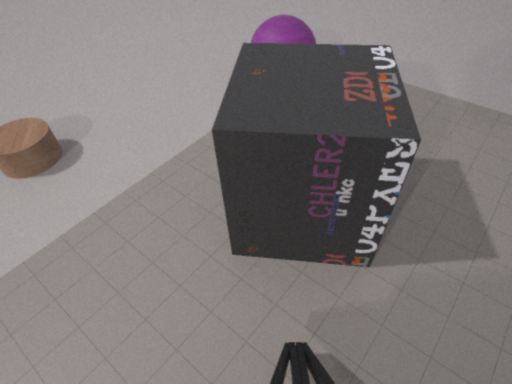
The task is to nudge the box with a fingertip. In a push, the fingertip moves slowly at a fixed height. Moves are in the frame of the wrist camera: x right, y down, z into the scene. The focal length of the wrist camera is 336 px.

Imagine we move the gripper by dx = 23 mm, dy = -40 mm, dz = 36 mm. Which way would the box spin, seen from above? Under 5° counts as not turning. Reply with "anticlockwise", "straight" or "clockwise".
anticlockwise

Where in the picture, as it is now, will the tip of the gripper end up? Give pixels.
(333, 231)

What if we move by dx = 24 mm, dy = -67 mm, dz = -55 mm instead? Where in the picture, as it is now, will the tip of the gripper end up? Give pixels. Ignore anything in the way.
(437, 158)

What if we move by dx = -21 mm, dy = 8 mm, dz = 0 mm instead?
(240, 368)

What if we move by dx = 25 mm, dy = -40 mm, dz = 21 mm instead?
(345, 235)
